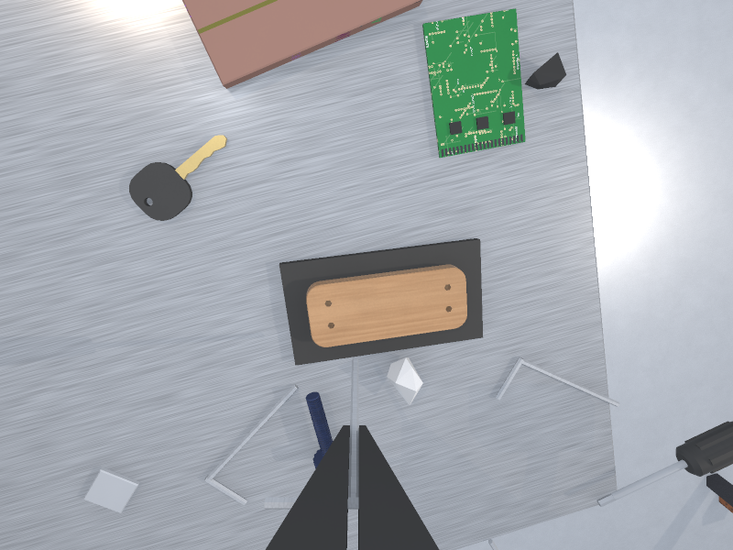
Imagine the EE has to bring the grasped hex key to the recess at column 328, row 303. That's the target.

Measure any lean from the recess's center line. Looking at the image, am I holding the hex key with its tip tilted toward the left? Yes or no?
No
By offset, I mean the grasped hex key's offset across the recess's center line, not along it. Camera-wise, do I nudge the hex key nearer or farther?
nearer
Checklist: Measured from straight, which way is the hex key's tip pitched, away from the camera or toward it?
The tip is pitched 7° toward the camera.
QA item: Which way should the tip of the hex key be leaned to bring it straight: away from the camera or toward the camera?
The tip should be leaned 7° away from the camera.
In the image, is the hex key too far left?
No
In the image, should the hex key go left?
Yes
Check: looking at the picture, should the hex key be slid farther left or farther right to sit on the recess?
Farther left
